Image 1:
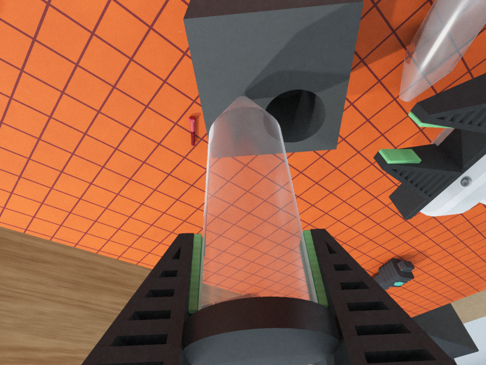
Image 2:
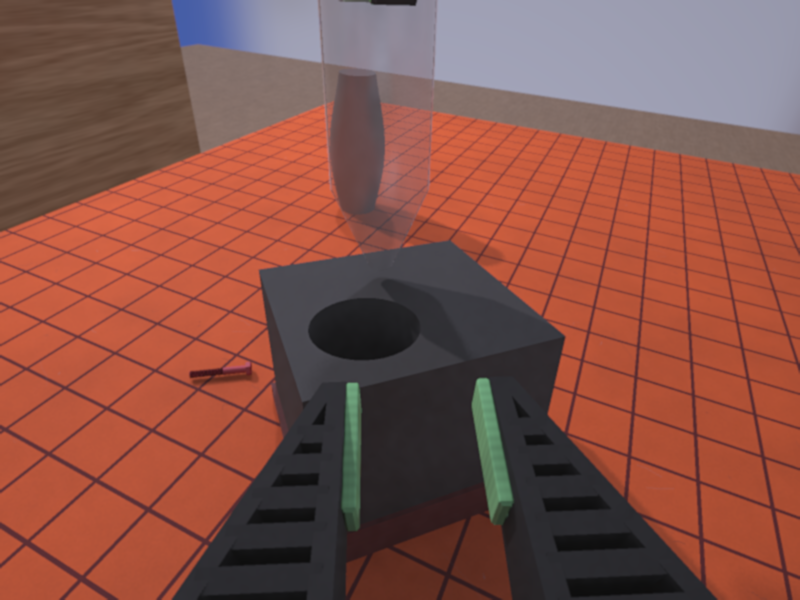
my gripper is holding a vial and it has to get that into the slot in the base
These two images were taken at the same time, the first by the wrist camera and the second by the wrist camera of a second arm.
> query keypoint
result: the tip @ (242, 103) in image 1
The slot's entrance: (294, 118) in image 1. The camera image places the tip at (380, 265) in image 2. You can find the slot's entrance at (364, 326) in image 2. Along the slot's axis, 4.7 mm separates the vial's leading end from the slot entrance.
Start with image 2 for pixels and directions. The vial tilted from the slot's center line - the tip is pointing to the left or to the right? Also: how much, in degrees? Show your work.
Tip at (380, 265)
50 mm back along its center line: (378, 89)
If it were straight, that would be at (379, 88)
The difference has a component of 0.7 px to the left
At about 3.95 px/mm, that's 0.7 / 3.95 = 0.2 mm
Its tail end leans asin(0.2 / 50) = 0° that way
So: 0°
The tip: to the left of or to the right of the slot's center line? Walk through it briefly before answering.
Tip at (380, 265), slot at (364, 326)
Gap along the axis ≈ 4.7 mm
Pushed straight in, it lands at (380, 278)
Its miss has a component of 16.5 px to the right
Scale that way ≈ 3.47 px/mm
Offset = 16.5 / 3.47 = 4.8 mm
So: right
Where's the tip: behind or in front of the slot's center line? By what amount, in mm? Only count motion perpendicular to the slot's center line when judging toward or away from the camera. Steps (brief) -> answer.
Image 2: tip at (380, 265), slot at (364, 326)
Image 1: tip at (242, 103), slot at (294, 118)
Let g be the gap along the axis, d the offset away from image 2's camera, and s the offset to the right in image 2
s ≈ 4.7 mm
In image 2 it looks 18.6 mm out along the axis: 0.83 g + 0.55 d - 0.01 s = 18.6
In image 1 it looks -20.0 mm across the axis (right is positive): -0.85 d + 0.53 s = -20.0
Solving: g = 4.9 mm, d = 26.5 mm
So: 26.5 mm behind
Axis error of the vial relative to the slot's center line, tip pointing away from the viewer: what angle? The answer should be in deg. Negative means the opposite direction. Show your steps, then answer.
Tip at (380, 265)
50 mm back along its center line: (378, 89)
If it were straight, that would be at (379, 88)
The difference has a component of 0.8 px toward the viewer
At about 0.54 px/mm, that's 0.8 / 0.54 = 1.5 mm
Its tail end leans asin(1.5 / 50) = 2° that way, so its tip points away from the viewer
So: 2
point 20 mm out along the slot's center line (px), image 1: (300, 144)
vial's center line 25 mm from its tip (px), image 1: (245, 138)
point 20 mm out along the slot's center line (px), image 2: (362, 257)
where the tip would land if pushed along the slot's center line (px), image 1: (242, 97)
